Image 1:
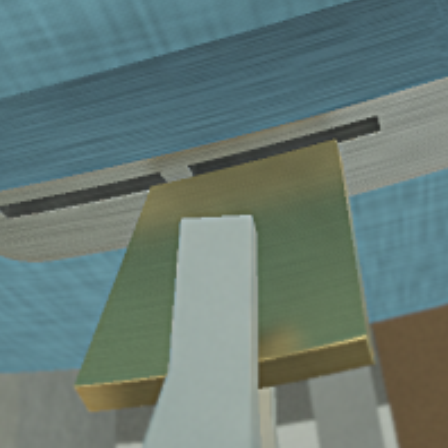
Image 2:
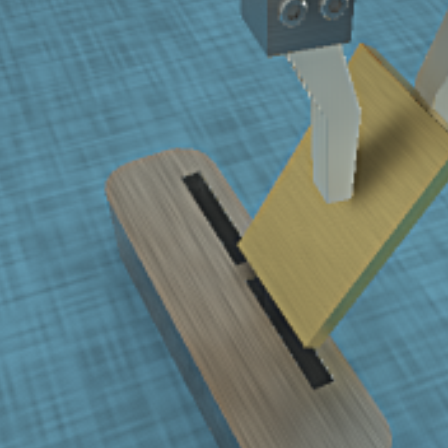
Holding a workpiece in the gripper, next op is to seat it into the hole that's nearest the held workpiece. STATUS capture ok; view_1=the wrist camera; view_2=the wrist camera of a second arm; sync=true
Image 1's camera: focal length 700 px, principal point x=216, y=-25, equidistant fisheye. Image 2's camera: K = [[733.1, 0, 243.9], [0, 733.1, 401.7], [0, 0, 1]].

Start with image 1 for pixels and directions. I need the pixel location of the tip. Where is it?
x=245, y=174
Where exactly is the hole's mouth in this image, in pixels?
x=284, y=150
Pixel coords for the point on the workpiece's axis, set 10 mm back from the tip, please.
x=242, y=197
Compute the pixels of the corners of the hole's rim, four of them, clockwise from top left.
x=187, y=166, x=377, y=115, x=380, y=131, x=196, y=180
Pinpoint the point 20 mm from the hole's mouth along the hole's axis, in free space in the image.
x=299, y=233
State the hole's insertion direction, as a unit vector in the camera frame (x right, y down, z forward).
[-0.09, -0.66, 0.74]
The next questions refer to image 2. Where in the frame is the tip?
x=276, y=295
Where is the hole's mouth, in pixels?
x=288, y=328
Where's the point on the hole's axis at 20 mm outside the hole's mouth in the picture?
x=291, y=280
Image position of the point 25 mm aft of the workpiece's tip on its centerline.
x=325, y=223
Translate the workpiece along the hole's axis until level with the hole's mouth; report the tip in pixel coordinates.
x=276, y=304
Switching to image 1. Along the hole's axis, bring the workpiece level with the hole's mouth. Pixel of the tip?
x=243, y=158
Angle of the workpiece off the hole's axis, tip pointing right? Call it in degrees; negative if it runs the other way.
+6
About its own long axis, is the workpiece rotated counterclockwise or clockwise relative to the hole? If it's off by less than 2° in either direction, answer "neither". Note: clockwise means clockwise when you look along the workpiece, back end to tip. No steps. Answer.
neither
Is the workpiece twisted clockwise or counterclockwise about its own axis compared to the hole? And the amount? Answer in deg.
Counterclockwise, 1°
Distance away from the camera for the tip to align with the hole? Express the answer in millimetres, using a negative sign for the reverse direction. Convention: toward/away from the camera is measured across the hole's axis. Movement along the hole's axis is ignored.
-1
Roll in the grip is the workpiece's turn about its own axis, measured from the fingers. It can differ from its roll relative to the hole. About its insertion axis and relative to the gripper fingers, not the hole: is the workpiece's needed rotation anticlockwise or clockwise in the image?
clockwise
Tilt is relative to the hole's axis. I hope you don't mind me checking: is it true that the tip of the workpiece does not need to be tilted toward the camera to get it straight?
No
